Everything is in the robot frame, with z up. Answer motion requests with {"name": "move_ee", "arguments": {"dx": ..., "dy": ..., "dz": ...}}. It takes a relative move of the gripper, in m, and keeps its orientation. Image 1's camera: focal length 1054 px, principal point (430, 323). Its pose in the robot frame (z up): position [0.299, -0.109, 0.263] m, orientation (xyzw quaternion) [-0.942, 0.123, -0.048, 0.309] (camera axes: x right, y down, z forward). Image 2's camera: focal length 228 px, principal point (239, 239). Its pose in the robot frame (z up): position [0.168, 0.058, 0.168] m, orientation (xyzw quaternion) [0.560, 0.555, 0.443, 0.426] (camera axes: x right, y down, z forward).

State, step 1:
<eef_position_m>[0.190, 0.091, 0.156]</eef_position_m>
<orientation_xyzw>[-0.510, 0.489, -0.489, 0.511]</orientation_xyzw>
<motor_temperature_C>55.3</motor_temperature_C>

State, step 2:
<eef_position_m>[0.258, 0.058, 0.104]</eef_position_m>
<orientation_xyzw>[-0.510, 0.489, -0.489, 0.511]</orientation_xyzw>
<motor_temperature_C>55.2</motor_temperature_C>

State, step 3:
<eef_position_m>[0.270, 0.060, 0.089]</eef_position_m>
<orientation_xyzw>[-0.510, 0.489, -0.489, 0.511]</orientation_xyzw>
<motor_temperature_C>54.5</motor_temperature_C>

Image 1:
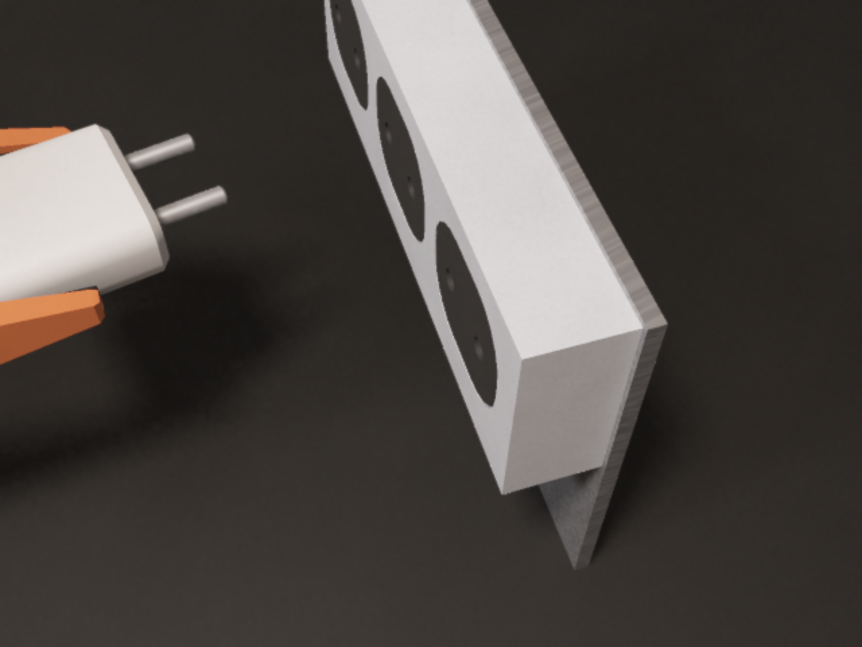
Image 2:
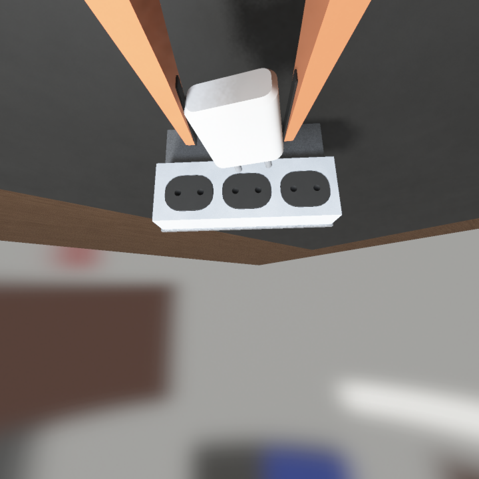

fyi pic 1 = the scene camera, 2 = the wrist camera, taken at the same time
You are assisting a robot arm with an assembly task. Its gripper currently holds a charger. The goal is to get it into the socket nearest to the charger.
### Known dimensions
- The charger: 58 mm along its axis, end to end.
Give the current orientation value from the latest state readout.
[-0.510, 0.489, -0.489, 0.511]
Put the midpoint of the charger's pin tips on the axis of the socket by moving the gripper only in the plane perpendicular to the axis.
{"name": "move_ee", "arguments": {"dx": 0.000, "dy": -0.004, "dz": -0.006}}
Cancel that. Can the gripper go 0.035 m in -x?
{"name": "move_ee", "arguments": {"dx": -0.035, "dy": 0.000, "dz": 0.000}}
